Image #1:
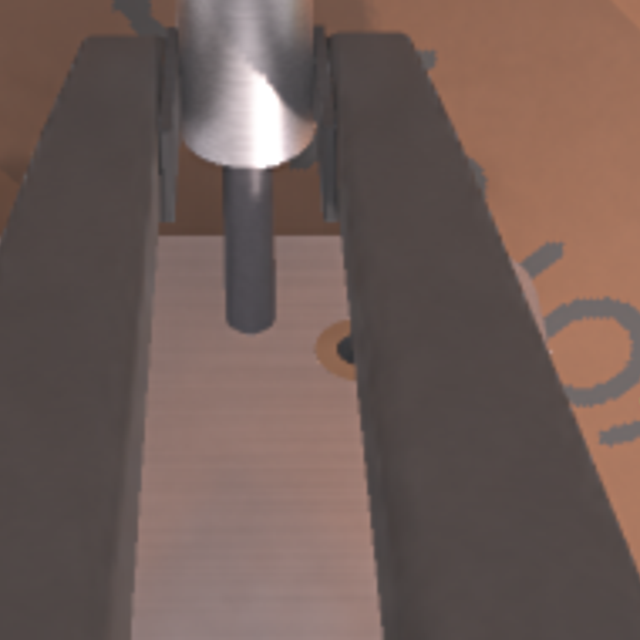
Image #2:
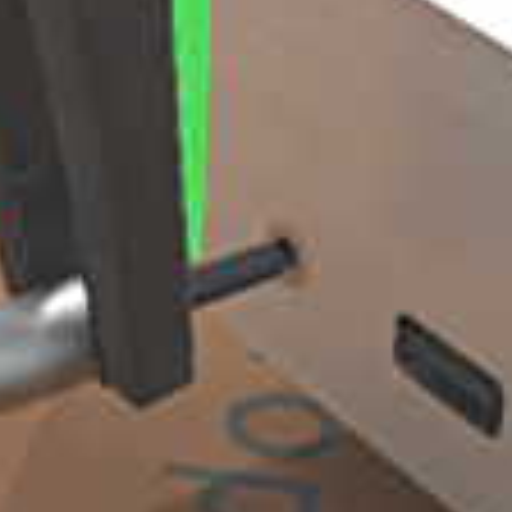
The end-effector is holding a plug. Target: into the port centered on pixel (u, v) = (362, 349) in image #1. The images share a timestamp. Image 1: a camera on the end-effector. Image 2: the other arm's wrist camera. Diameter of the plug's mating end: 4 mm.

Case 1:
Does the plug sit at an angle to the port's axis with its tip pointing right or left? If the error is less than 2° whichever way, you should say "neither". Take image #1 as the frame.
neither
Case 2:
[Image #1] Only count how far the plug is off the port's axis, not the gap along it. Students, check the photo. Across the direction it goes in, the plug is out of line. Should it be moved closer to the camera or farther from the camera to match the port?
Farther
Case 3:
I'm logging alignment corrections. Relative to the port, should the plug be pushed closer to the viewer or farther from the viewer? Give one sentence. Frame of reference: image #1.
It should be pushed farther from the viewer.
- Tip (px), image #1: (250, 322)
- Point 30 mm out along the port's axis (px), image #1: (363, 38)
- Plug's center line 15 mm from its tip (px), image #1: (248, 161)
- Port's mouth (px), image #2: (286, 254)
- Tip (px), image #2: (276, 258)
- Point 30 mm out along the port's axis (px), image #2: (53, 340)
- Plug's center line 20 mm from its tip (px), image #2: (114, 318)
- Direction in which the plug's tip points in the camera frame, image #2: [0.80, -0.29, 0.52]
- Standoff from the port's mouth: 8.9 mm
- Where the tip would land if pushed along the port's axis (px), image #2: (343, 233)
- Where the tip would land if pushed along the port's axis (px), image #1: (252, 413)
